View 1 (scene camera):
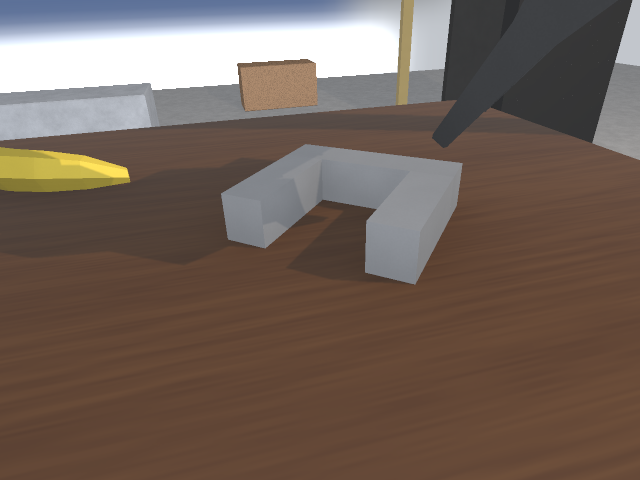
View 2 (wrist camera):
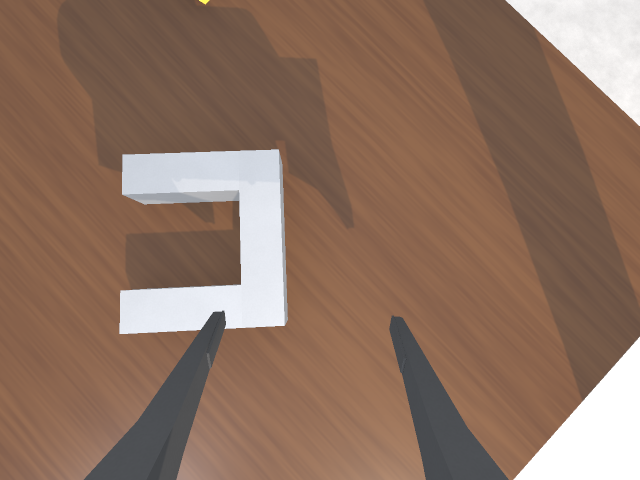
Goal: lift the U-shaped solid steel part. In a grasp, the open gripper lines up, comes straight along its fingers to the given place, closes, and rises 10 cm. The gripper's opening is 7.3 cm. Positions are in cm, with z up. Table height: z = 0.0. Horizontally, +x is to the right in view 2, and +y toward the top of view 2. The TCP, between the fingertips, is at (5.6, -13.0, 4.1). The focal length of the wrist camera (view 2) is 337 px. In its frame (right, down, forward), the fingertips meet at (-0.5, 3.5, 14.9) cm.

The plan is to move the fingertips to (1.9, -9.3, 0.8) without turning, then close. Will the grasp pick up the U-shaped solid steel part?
Yes

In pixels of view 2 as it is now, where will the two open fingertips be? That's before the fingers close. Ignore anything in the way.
(174, 241) and (308, 246)

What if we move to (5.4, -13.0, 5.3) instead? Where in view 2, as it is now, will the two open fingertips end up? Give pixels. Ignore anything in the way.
(212, 320) and (392, 326)

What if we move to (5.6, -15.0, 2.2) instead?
(233, 354) and (382, 358)
